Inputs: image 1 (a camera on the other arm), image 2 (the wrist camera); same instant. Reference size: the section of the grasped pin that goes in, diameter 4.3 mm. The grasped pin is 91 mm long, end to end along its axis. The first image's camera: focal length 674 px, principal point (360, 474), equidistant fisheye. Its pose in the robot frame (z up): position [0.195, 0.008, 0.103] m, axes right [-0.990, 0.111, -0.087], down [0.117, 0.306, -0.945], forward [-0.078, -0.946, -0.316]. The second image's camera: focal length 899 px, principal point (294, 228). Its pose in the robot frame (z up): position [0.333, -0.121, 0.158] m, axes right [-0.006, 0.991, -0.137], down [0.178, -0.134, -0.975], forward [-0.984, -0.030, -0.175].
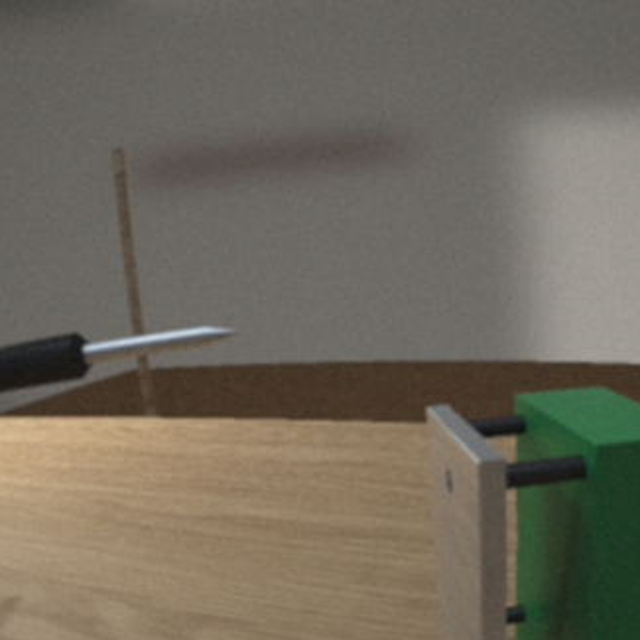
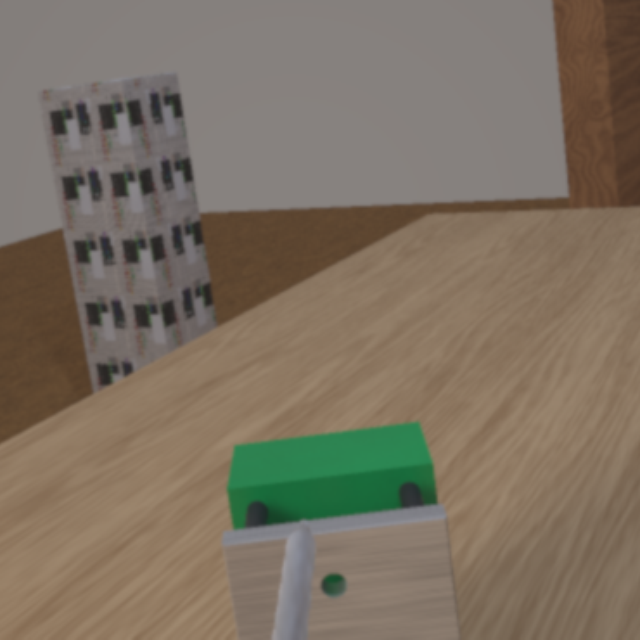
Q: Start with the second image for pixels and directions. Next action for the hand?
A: Swing the grasped pin's back end 3.9° to the right, pivoting on its leading end. Move the grasped pin 4.8 mm to the right and 36.6 mm away from the viewer. Then slide it straight in.
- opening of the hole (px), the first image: (449, 481)
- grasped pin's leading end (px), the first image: (237, 331)
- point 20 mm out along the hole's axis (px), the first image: (358, 492)
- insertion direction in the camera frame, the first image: [0.99, -0.12, 0.08]
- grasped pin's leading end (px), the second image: (304, 521)
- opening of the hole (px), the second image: (334, 585)
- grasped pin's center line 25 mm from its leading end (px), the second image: (291, 625)
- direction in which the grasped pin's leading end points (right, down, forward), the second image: [0.07, -0.20, 0.98]
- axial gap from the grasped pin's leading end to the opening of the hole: 41.4 mm
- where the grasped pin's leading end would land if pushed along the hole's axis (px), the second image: (303, 417)
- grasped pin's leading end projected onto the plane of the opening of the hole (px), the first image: (437, 311)
